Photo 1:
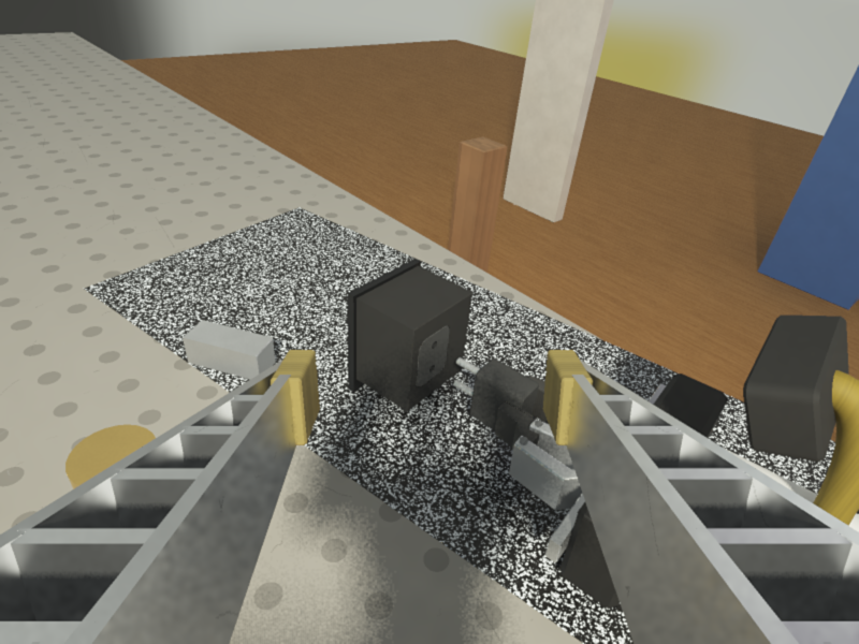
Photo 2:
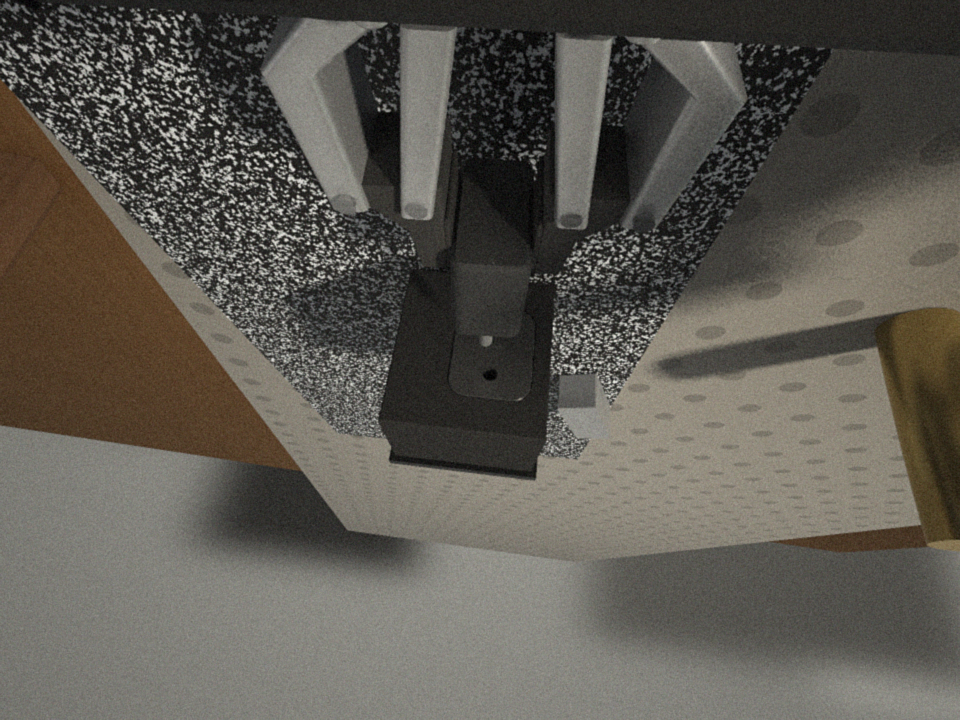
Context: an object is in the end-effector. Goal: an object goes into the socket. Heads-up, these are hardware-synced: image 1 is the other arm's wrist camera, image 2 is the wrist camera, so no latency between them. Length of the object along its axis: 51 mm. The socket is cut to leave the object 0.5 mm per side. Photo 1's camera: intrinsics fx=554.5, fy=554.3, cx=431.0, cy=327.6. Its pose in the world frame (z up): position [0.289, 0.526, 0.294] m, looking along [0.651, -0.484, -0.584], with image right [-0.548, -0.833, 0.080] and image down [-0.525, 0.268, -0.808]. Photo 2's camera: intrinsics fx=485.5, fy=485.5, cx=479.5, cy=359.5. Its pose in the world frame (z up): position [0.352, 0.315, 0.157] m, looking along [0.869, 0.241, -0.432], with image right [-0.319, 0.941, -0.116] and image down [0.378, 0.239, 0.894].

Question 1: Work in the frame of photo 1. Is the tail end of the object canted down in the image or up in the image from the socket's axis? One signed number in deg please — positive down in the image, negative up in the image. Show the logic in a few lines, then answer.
Tip at (456, 371)
30 mm back along its center line: (496, 395)
If it were straight, that would be at (496, 394)
The difference has a component of 1.0 px down in the image
At about 1.69 px/mm, that's 1.0 / 1.69 = 0.6 mm
Its tail end leans asin(0.6 / 30) = 1° that way, so its tip points up in the image
Answer: 1

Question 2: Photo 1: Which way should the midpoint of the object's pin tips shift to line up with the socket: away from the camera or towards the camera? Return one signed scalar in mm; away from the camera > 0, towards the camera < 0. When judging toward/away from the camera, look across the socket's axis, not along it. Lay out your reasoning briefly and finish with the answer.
Photo 1: tip at (456, 371), socket at (433, 356)
Photo 2: tip at (486, 317), socket at (493, 350)
Let g be the gap along the axis, d the offset away from photo 1's camera, and s the offset downward in photo 1
s ≈ 0.7 mm
In photo 1 it looks 17.1 mm out along the axis: 0.89 g + 0.45 d = 17.1
In photo 2 it looks -3.2 mm across the axis (right is positive): -0.7 d + 0.71 s = -3.2
Solving: g = 16.5 mm, d = 5.3 mm
Answer: -5.3

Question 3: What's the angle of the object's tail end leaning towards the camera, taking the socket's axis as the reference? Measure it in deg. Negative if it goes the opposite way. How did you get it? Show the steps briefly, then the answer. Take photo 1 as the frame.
Tip at (456, 371)
30 mm back along its center line: (496, 395)
If it were straight, that would be at (496, 394)
The difference has a component of 0.3 px away from the camera
At about 0.56 px/mm, that's 0.3 / 0.56 = 0.5 mm
Its tail end leans asin(0.5 / 30) = 1° that way, so its tip points towards the camera
Answer: -1

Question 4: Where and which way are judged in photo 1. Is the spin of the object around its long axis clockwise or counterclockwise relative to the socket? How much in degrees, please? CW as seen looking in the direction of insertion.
Counterclockwise, 3°
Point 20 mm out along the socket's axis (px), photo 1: (458, 371)
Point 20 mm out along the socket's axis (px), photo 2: (495, 323)
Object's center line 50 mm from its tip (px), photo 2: (494, 210)
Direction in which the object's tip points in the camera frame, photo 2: [-0.03, 0.46, 0.89]
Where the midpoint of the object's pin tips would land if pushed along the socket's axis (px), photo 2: (485, 339)
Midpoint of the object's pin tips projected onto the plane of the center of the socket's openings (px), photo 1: (435, 359)

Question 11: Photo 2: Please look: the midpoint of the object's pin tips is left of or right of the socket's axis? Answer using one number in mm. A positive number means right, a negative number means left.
-3.2

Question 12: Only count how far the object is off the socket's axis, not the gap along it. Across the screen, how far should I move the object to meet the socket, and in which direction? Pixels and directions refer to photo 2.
3.2 mm to the right

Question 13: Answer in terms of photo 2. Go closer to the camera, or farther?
Closer.
